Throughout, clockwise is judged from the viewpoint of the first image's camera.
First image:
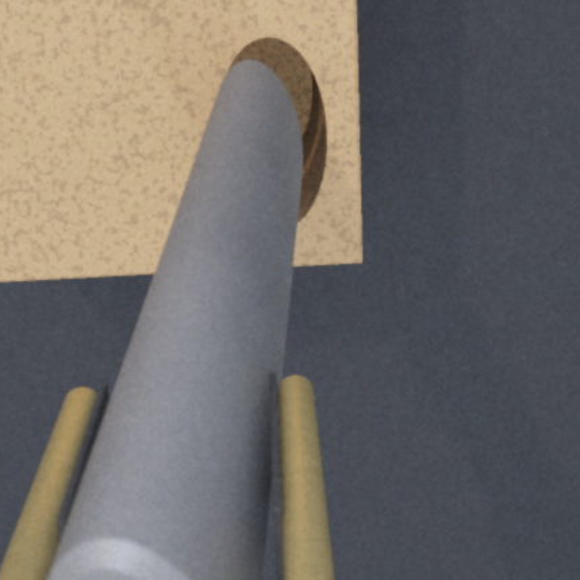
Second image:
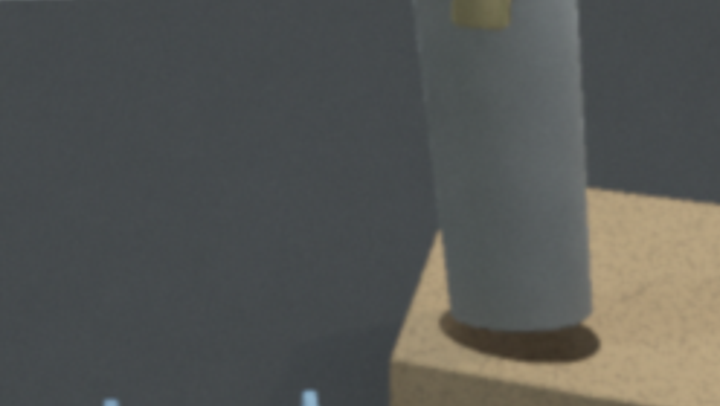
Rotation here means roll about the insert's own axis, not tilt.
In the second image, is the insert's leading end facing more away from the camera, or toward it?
Away

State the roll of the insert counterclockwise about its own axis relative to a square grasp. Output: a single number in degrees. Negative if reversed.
4

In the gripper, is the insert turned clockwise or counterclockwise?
Counterclockwise
